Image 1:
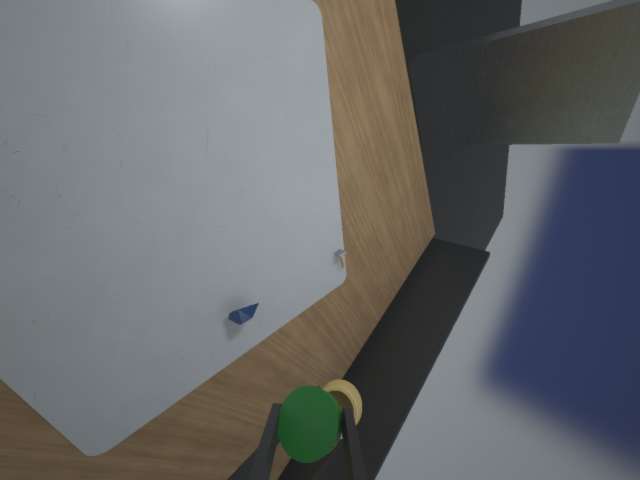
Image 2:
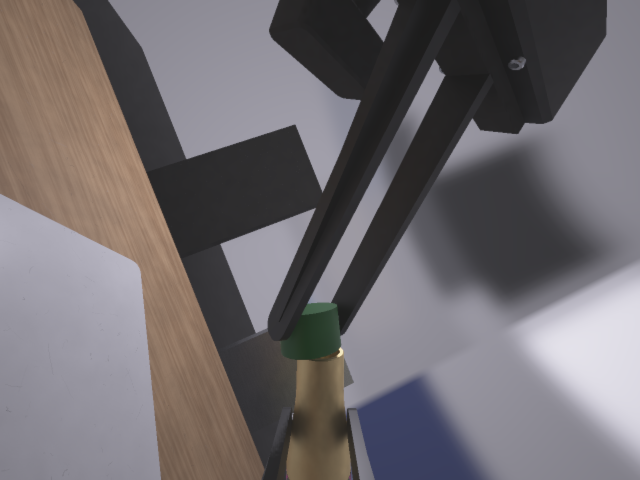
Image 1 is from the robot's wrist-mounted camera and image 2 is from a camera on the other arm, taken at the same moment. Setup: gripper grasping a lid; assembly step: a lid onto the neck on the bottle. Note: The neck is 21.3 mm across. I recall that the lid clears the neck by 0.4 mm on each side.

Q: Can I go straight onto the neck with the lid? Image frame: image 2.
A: No. Tilt the lid's tail end 7.0° right, pivoting on its leading end. Shift the lid 4.1 mm right and 8.4 mm away from the camera. Then push it straight on.
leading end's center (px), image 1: [315, 420]
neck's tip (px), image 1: [335, 411]
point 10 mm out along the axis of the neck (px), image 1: [333, 413]
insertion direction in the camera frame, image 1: [0.10, 0.50, 0.86]
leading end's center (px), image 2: [311, 347]
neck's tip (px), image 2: [320, 350]
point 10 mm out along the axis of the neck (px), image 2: [321, 328]
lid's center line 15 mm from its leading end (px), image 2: [307, 311]
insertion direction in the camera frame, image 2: [-0.02, 1.00, -0.06]
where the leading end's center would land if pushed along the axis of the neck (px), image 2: [311, 358]
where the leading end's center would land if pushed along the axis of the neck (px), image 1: [316, 419]
